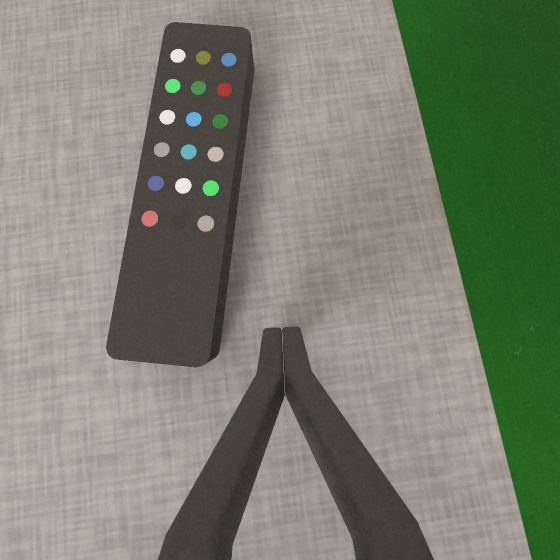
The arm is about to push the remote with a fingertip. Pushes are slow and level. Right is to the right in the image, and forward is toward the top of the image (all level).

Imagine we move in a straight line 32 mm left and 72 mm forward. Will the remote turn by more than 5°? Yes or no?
No
